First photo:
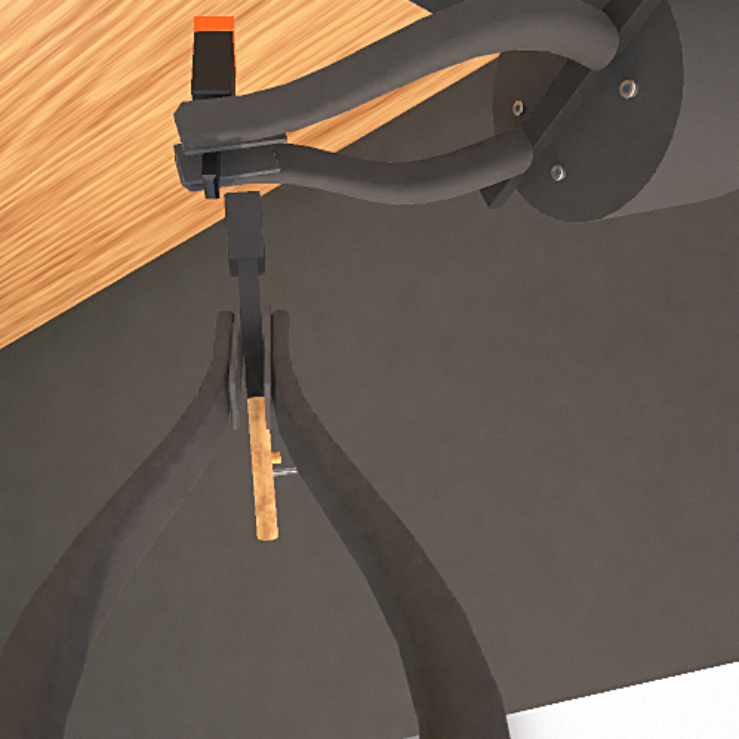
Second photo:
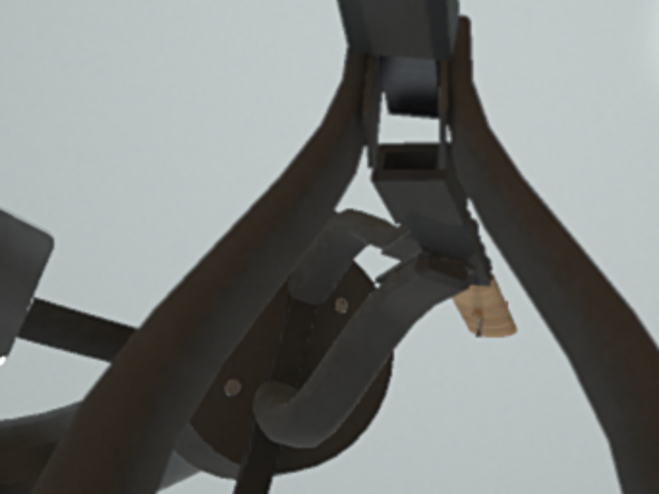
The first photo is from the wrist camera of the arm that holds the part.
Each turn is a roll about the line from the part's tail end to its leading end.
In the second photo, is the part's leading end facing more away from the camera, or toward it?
Toward
